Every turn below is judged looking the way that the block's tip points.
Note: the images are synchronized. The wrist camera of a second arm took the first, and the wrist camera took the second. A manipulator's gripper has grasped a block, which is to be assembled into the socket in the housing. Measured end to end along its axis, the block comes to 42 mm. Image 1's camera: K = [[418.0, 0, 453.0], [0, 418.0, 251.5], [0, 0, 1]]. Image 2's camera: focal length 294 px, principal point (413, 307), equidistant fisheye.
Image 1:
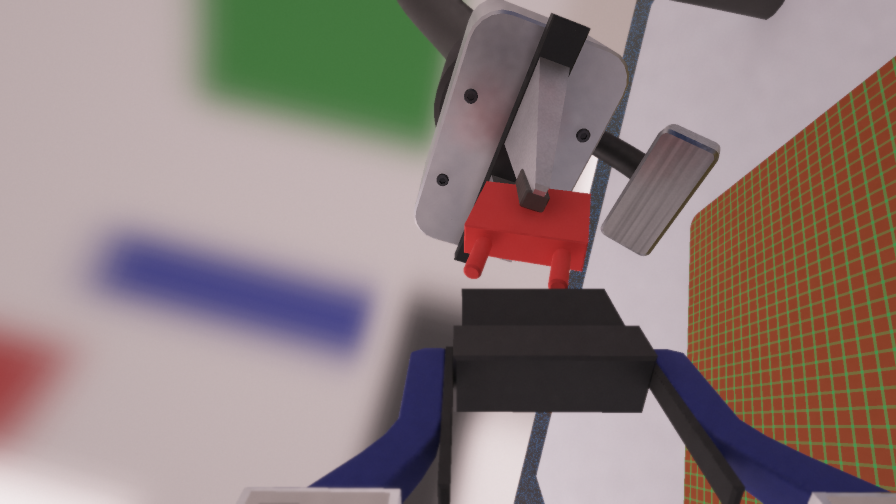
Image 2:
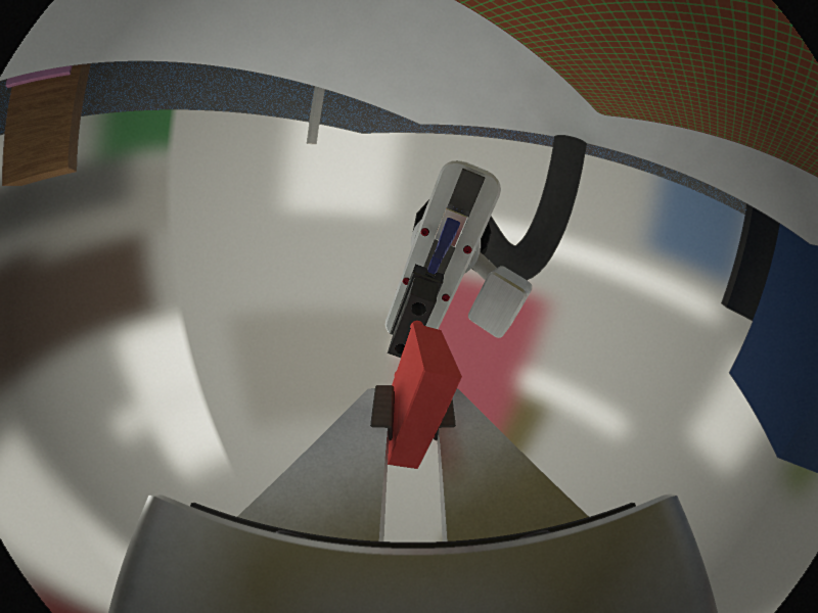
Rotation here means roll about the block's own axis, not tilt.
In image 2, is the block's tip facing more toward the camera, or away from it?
Away
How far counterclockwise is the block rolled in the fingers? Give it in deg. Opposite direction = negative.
-18
